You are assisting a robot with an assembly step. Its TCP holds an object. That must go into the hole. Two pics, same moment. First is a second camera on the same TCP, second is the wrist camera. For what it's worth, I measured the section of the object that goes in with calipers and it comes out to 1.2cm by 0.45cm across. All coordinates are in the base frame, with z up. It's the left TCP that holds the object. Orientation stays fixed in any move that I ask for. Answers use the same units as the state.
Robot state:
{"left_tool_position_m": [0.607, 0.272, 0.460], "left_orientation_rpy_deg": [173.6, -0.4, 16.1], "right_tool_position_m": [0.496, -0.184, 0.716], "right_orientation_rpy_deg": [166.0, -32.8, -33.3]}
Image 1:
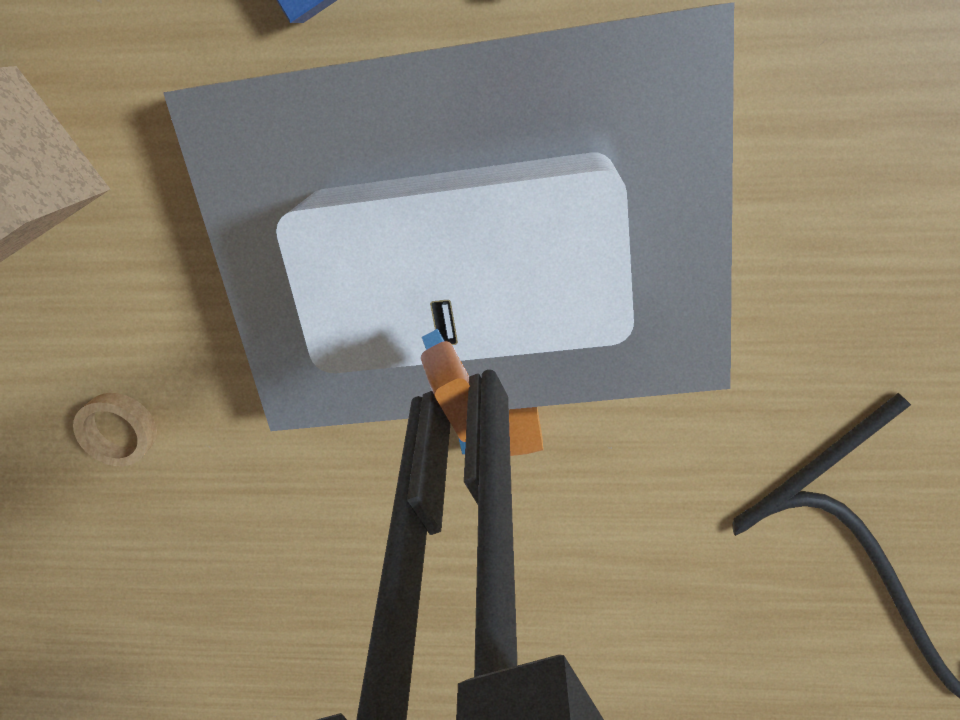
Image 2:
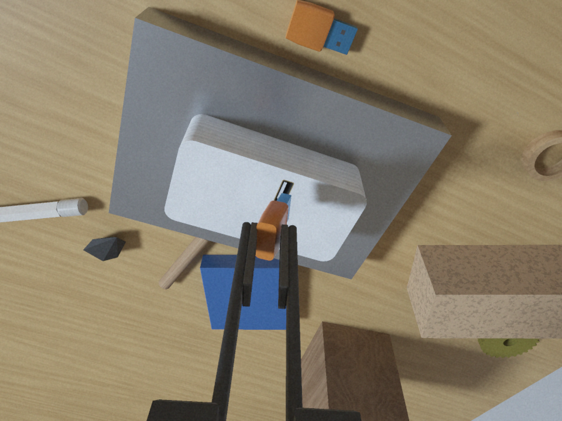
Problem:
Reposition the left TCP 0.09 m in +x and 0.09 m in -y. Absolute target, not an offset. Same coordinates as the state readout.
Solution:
[0.697, 0.182, 0.460]
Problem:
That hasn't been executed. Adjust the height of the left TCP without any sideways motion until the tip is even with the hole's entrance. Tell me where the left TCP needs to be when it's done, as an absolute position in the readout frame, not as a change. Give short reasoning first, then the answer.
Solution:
Now at [0.607, 0.272, 0.460]
Move by [0.000, 0.000, -0.013]
x: 0.607 + 0.000 = 0.607
y: 0.272 + 0.000 = 0.272
z: 0.460 - 0.013 = 0.447
Answer: [0.607, 0.272, 0.447]
